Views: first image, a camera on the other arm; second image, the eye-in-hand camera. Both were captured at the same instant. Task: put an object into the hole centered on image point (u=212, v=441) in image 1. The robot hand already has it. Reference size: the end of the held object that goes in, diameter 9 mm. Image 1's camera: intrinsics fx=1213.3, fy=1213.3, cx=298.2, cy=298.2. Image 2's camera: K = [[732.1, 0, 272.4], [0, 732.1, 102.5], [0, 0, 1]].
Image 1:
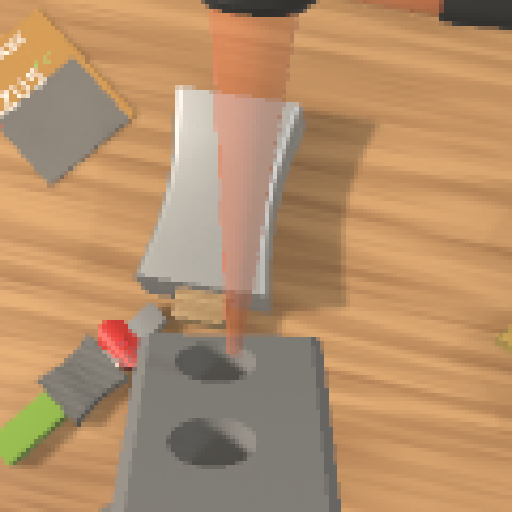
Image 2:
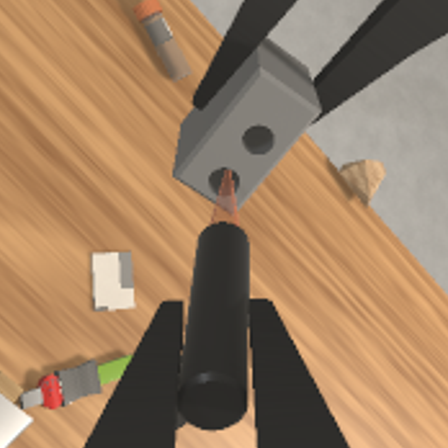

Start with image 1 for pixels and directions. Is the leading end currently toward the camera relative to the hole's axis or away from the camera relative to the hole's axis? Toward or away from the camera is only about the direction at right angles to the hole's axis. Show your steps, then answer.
Image 1: leading end at [234, 353], hole at [212, 441]
Image 2: leading end at [228, 172], hole at [258, 140]
Let g be the gap along the axis, d the offset away from image 1's camera, and s the offset to the right in image 1
s ≈ 2.3 mm
In image 1 it looks 10.2 mm out along the axis: 0.83 g + 0.55 d - 0.01 s = 10.2
In image 2 it looks -9.8 mm across the axis (right is positive): -0.67 d - 0.75 s = -9.8
Solving: g = 4.3 mm, d = 12.1 mm
Answer: Away

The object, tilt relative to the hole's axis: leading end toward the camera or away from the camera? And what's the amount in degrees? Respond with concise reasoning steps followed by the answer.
If it were straight, the object would be seen about 60° from end-on
It's seen about 61° from end-on
Its back end leans 61 - 60 = 1° away from the camera, so its leading end points toward the camera
Answer: Toward, 1°

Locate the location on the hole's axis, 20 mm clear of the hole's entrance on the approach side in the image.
[214, 276]

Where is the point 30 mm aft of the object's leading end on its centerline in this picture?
[249, 105]

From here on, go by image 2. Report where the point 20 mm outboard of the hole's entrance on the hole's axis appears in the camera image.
[261, 169]

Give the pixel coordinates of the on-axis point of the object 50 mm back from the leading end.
[221, 263]

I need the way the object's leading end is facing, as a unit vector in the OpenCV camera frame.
[-0.03, -0.34, 0.94]

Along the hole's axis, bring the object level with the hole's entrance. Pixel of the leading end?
[228, 166]

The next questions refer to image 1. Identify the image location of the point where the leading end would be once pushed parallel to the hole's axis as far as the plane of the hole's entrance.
[233, 384]
